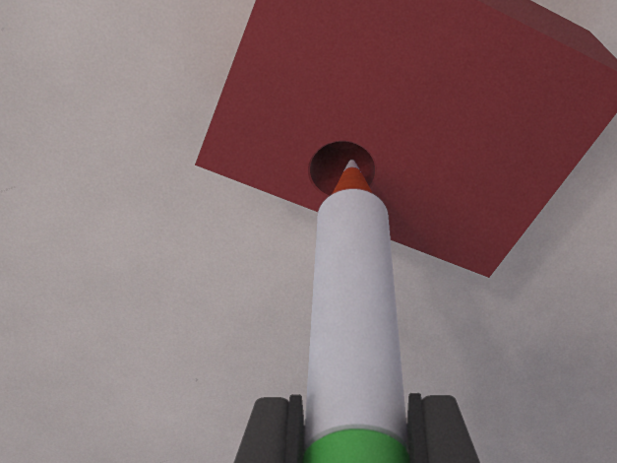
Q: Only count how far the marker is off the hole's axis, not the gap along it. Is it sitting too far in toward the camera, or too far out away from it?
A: Too far in toward the camera

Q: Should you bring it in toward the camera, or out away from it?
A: Out away from it

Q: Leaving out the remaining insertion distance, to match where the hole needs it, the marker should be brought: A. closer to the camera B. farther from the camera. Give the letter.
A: B

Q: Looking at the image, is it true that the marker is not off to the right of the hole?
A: No

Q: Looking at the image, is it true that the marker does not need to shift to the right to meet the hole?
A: Yes

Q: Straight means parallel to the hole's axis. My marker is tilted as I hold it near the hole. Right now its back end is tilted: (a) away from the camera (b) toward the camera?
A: a

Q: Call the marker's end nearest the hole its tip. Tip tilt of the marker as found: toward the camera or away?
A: As found, the tip is tilted 2° toward the camera.
